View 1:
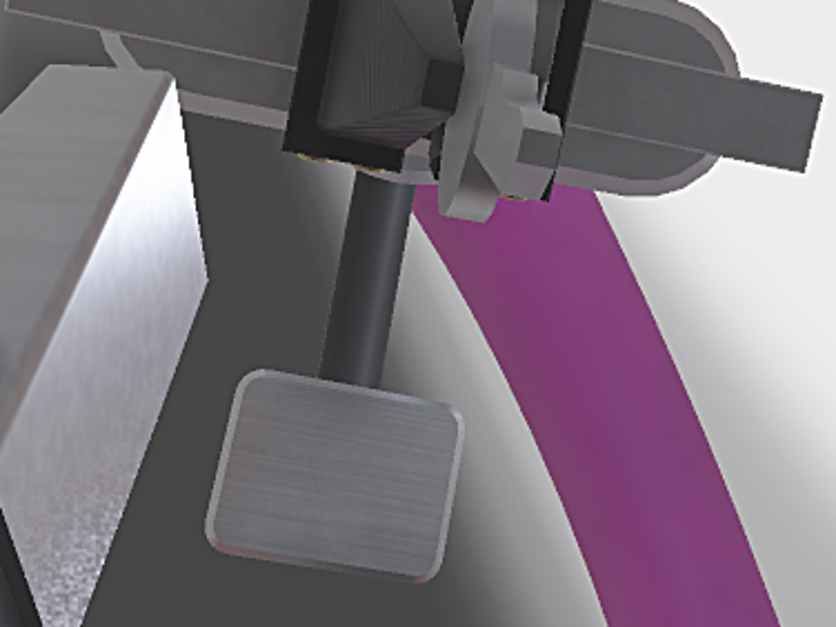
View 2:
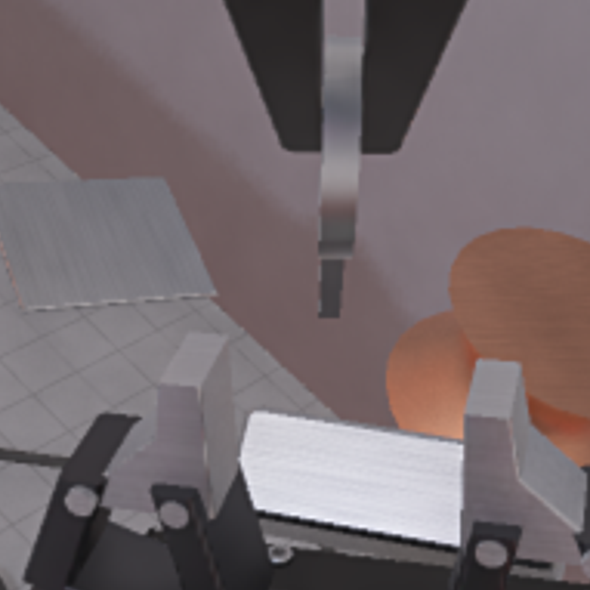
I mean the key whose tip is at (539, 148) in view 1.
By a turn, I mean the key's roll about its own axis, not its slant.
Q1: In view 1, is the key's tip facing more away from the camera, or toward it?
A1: toward
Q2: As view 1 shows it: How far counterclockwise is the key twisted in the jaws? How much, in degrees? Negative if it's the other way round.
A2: 0
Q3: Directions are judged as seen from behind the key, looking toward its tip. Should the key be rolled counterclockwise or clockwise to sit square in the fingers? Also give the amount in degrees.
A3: 0°
